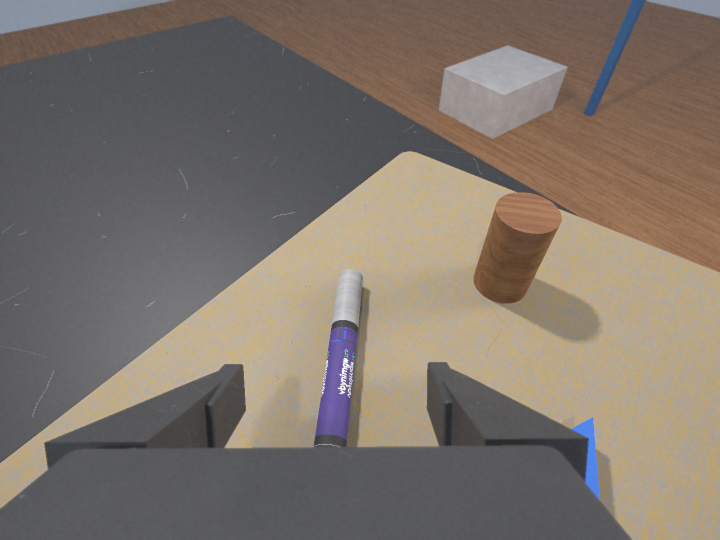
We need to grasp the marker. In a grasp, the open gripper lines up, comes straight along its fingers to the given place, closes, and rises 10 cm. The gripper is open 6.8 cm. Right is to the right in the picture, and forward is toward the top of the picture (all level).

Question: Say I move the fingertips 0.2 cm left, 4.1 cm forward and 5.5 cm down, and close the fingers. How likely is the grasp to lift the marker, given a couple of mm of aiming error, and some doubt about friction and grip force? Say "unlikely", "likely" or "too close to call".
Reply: too close to call

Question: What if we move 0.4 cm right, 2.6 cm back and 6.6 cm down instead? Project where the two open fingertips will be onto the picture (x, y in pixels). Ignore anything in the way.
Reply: (276, 506) and (425, 505)

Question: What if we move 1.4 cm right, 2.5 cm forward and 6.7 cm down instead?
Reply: (308, 397) and (434, 396)

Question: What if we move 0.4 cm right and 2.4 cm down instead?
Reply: (267, 413) and (429, 411)

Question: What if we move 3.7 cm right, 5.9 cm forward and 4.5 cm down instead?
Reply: (349, 322) and (471, 321)

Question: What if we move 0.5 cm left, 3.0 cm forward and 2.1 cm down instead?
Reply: (256, 346) and (403, 345)

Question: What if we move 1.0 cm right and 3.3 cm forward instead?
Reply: (284, 315) and (442, 314)

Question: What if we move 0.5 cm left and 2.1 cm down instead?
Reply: (243, 409) and (408, 408)

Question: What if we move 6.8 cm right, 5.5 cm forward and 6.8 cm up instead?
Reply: (431, 142) and (635, 139)
